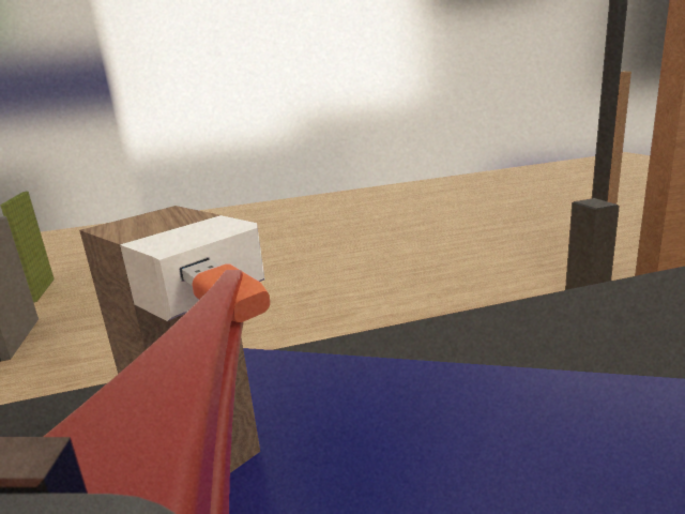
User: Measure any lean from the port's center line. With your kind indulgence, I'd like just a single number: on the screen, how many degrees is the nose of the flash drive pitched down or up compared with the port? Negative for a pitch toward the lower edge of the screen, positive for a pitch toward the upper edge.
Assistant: +9°
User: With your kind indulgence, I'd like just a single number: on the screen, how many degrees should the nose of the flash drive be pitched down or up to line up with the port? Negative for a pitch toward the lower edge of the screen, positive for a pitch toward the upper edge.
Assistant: -9°
